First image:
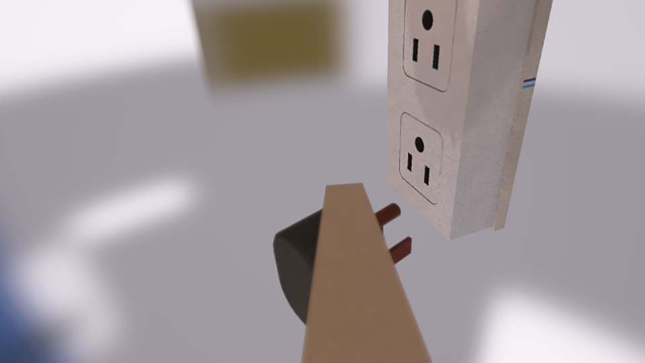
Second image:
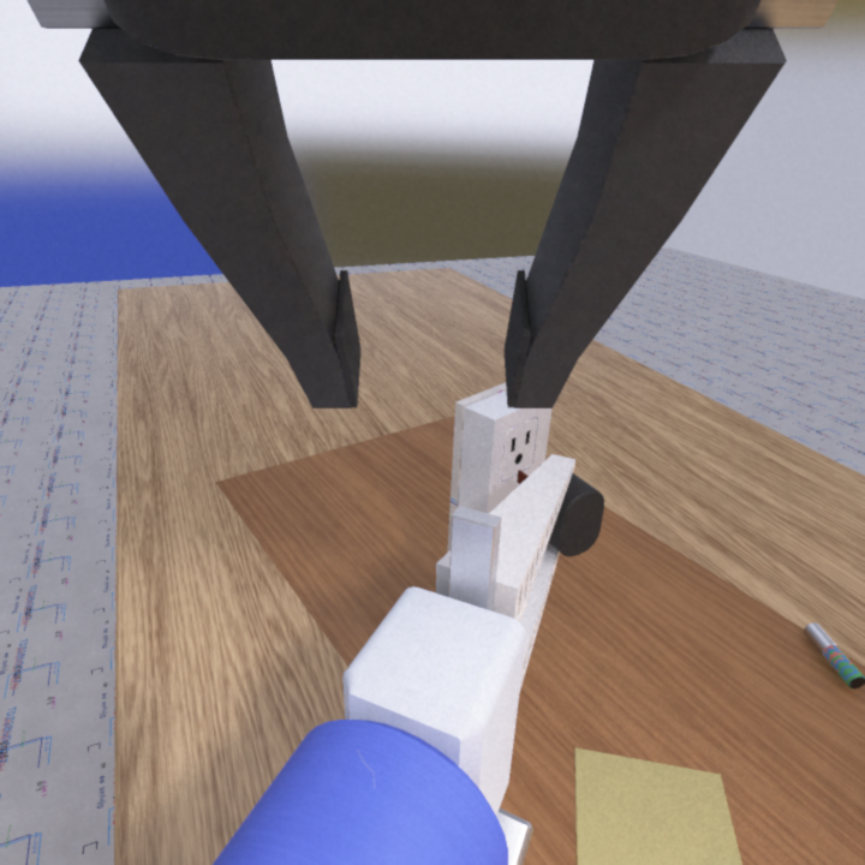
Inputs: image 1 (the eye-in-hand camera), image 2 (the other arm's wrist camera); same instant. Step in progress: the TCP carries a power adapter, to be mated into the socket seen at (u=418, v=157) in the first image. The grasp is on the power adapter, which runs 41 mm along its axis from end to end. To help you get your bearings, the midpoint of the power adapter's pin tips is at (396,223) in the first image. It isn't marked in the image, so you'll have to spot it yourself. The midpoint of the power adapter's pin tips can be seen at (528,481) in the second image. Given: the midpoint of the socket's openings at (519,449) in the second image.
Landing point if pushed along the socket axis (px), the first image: (464,202)
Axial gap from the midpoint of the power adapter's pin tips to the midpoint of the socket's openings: 27.3 mm
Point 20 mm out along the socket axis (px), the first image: (374,169)
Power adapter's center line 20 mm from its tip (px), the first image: (351,251)
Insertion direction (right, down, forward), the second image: [-0.71, -0.34, 0.62]
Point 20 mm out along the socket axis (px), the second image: (550,463)
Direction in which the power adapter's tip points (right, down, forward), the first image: [0.78, -0.38, 0.49]
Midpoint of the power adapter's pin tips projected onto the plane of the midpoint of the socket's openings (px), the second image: (485,461)
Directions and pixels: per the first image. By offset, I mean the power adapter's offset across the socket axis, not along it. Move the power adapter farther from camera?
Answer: Yes
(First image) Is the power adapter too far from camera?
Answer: No
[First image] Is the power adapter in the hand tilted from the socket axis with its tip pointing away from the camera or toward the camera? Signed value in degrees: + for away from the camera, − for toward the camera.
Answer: 13
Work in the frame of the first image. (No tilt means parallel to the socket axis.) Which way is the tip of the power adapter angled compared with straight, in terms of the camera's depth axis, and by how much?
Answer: Away from the camera, 13°
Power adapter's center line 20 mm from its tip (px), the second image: (553,502)
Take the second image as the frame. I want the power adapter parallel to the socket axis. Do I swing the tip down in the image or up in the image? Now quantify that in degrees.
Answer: 9 degrees down
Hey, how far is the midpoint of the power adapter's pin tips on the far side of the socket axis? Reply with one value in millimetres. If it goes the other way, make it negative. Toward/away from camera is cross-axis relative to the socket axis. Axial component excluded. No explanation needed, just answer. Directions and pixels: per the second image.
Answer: -26.5
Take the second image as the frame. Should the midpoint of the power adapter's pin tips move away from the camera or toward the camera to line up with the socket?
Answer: Away
